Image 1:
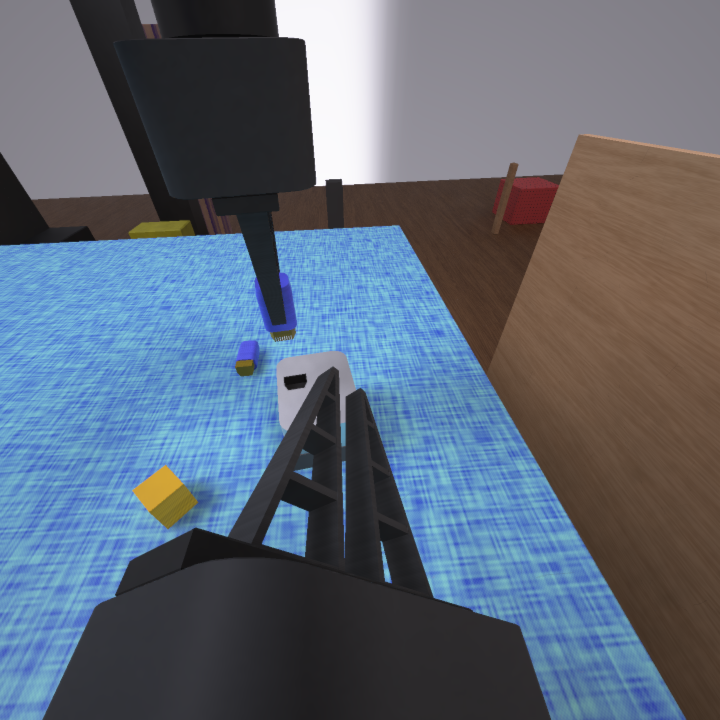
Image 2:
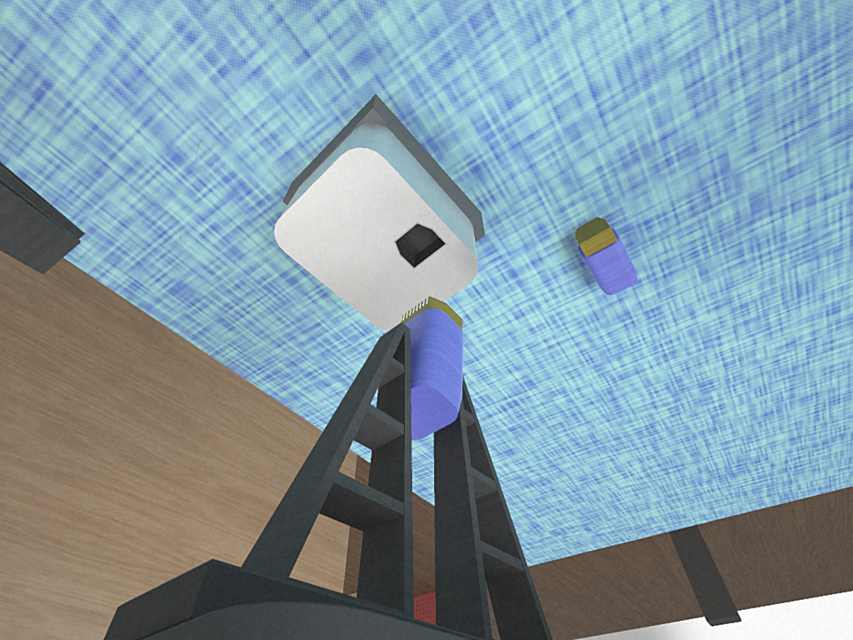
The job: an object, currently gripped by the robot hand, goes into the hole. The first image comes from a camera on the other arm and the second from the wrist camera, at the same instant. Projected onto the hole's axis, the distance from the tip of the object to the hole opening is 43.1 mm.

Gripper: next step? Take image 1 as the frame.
Tilt the object's rear end 5° away from the camera, pivoting on its tip. Shift the object 1.4 mm right and 6.2 mm toward the camera. Then slide it straight in.
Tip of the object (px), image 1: (283, 333)
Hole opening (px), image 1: (295, 382)
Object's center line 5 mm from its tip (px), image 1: (282, 328)
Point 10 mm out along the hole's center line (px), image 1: (293, 373)
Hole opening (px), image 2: (418, 244)
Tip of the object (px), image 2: (429, 318)
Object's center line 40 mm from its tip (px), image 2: (418, 408)
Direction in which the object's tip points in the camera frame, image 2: [0.08, -0.58, 0.81]
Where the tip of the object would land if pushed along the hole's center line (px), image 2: (431, 252)
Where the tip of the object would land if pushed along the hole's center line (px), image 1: (292, 376)
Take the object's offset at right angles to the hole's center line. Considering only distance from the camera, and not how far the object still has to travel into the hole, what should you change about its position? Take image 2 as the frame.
Move it closer to the camera
